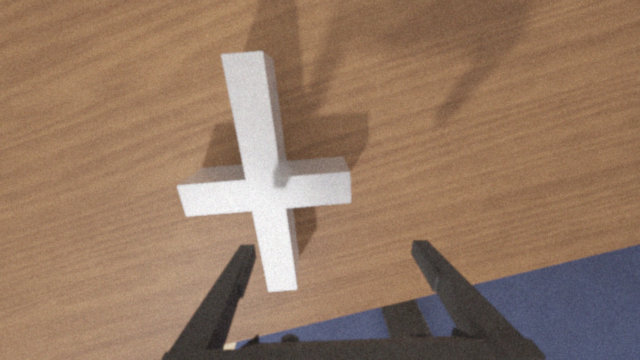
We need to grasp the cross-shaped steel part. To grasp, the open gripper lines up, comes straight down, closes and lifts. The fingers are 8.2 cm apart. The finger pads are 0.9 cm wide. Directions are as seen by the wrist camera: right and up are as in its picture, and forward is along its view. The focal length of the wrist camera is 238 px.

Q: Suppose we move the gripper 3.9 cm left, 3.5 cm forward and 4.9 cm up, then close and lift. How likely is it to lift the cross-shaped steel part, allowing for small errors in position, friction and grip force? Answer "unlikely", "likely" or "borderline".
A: unlikely

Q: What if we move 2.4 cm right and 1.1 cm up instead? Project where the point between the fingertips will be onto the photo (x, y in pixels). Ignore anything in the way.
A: (380, 226)

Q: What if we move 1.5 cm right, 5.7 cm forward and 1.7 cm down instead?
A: (349, 249)

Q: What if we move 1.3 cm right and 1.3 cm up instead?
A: (358, 224)

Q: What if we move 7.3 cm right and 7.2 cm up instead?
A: (472, 111)

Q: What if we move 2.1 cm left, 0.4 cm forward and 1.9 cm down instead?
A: (294, 282)

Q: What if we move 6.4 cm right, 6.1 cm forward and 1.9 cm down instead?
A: (411, 250)

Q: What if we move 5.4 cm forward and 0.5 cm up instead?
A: (330, 221)
